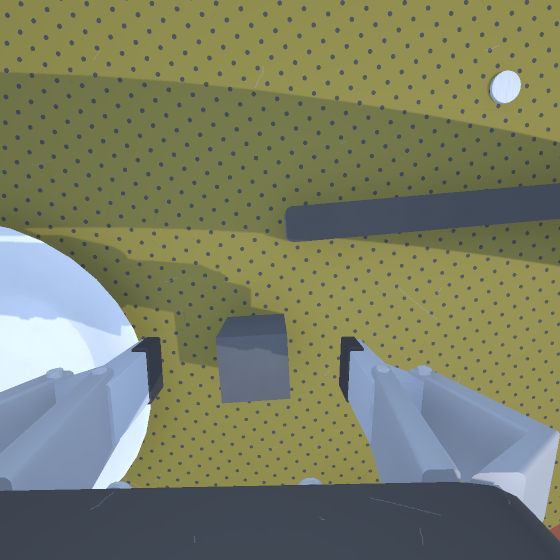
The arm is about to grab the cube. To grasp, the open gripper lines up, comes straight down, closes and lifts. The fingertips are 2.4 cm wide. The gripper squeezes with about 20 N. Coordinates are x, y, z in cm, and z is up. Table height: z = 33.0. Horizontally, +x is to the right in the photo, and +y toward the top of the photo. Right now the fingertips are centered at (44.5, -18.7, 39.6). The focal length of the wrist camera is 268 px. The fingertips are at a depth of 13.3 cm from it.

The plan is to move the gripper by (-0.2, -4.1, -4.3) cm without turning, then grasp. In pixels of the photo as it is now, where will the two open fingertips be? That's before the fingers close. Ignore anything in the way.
(189, 390) and (319, 388)

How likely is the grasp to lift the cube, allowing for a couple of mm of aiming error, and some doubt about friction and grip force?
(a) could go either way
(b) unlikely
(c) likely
c
